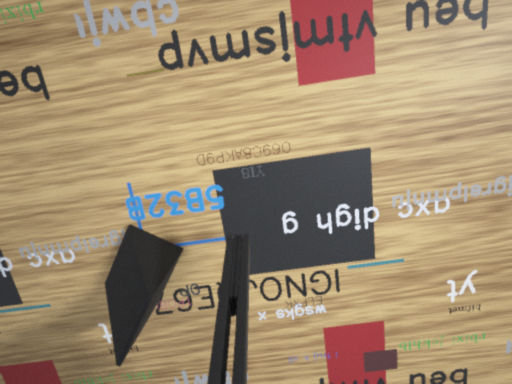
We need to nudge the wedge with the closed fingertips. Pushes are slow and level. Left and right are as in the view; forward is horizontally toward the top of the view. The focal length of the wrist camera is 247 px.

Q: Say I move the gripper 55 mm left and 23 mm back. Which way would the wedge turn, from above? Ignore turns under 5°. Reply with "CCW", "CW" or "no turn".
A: CCW
